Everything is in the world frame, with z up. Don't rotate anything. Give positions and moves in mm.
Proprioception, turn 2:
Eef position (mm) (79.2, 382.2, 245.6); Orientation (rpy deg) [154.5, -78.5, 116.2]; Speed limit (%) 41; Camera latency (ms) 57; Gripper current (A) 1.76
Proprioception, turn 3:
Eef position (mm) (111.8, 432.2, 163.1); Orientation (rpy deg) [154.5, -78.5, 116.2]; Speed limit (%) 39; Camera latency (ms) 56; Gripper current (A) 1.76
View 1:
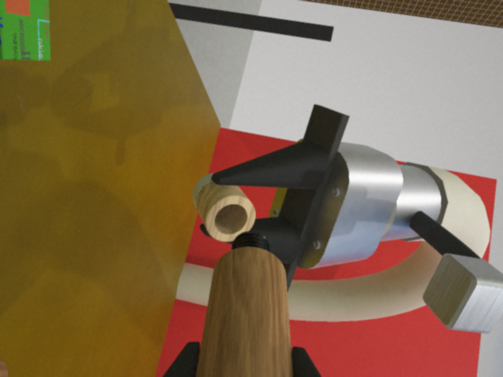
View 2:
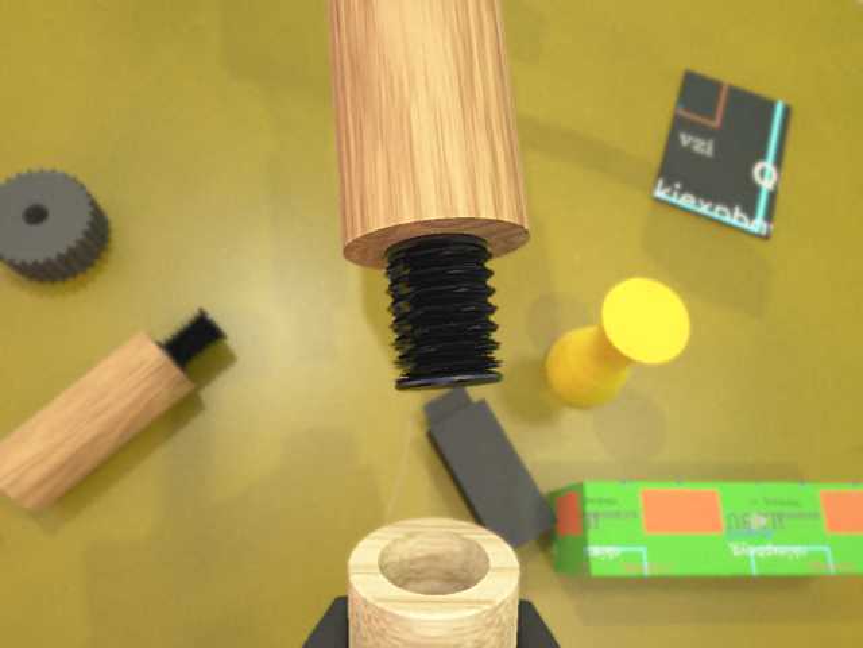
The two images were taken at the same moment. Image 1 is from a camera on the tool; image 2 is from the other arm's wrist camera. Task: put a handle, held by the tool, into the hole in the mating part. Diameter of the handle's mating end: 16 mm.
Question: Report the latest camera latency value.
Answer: 56 ms

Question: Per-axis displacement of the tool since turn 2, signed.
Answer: (32.6, 50.0, -82.5)
